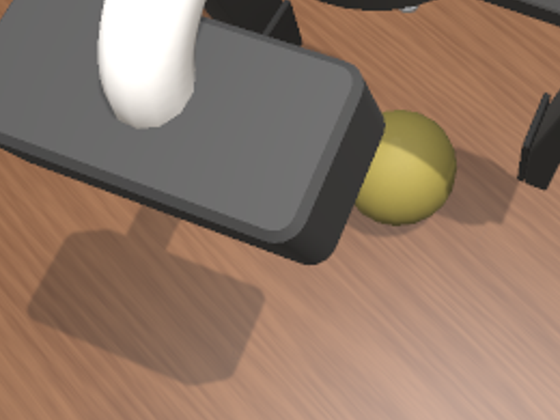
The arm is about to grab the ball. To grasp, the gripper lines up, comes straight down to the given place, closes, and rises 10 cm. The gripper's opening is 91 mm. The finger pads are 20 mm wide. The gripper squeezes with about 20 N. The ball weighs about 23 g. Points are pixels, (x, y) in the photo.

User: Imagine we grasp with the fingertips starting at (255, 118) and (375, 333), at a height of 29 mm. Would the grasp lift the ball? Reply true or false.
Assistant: false
